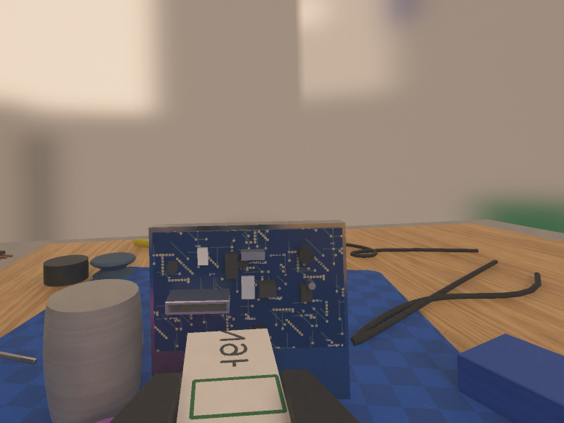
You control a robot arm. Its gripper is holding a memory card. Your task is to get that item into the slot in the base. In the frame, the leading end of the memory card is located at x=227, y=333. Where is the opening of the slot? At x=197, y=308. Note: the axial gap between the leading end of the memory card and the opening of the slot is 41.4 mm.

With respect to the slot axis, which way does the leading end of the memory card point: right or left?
left
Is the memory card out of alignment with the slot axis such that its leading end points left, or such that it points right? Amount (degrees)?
left, 4 deg
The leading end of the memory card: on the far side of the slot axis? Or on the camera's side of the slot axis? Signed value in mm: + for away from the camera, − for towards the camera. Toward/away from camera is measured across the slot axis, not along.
-12.0
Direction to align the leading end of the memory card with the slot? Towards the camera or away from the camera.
away
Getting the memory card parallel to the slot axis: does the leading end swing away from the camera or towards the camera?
away
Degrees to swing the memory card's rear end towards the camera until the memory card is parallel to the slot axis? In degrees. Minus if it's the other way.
7
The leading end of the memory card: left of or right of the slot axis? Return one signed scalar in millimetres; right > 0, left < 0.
12.0
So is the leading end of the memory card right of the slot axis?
yes
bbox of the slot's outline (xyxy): [167, 303, 226, 312]
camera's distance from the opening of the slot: 15.6 cm
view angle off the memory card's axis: 34 deg
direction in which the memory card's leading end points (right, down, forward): [-0.05, -0.12, 0.99]
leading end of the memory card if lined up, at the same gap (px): x=182, y=367
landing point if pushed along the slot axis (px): x=229, y=284
